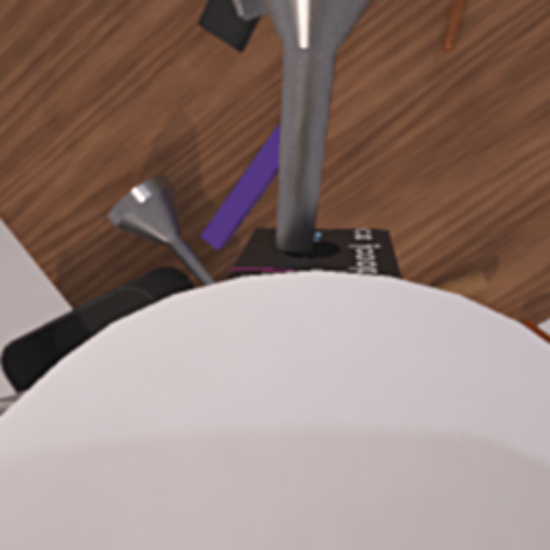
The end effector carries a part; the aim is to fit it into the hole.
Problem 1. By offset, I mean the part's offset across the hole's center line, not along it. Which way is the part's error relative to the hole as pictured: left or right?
Left

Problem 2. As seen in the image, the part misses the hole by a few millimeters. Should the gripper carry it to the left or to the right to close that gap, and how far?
To the right, 4.7 mm

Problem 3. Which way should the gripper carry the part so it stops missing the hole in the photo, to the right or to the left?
It should carry it to the right.

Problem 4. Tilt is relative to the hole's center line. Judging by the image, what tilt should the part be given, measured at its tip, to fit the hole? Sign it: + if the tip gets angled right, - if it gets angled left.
6°

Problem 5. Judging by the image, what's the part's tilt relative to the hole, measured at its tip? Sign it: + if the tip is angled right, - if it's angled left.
-6°
